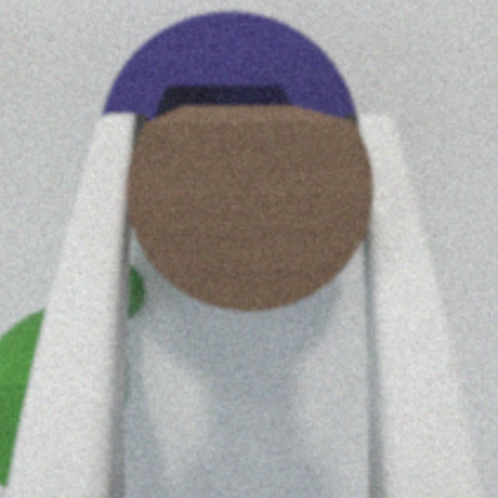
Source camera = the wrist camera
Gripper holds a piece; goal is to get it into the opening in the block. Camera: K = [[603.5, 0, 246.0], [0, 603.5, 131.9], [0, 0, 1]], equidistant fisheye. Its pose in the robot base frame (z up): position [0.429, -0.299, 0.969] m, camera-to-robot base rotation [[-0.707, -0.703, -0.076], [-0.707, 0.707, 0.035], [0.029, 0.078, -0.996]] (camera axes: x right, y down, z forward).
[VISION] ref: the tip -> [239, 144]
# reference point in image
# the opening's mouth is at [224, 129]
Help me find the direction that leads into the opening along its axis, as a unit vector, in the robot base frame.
[0.00, 0.00, -1.00]
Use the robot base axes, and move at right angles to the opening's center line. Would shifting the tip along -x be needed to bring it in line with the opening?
No
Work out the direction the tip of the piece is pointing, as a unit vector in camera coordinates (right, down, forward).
[-0.03, -0.07, 1.00]
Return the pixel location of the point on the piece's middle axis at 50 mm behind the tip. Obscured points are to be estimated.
[245, 169]
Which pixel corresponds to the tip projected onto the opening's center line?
[224, 132]
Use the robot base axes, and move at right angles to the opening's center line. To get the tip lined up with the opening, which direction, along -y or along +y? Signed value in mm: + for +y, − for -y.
0.6
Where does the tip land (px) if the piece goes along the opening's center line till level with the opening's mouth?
[238, 140]
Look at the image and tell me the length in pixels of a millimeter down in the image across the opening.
3.4
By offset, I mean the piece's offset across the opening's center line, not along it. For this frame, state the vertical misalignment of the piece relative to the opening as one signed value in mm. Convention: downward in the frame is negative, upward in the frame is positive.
-3.2 mm
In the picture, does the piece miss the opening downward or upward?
It misses downward in the picture.
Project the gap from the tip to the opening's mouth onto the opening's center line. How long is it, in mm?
Can't tell exactly when looking along the axis: probably 4 to 22 mm. A side view would help.
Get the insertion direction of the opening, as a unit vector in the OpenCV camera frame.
[-0.03, -0.08, 1.00]
